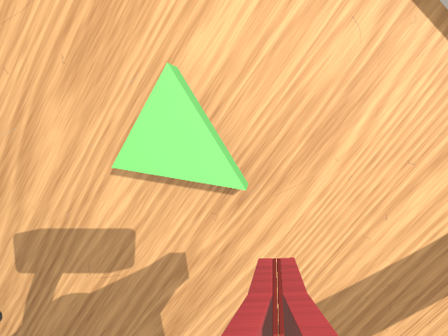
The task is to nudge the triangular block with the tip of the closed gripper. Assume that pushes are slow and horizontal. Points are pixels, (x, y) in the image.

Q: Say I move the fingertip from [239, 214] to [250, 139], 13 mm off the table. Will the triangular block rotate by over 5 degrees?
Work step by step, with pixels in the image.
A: In the image, it goes mostly up.
The center of mass is at [180, 142].
The push's line passes right of the center of mass.
Pushing up, right of the center of mass, turns it counterclockwise.
Answer: Yes.
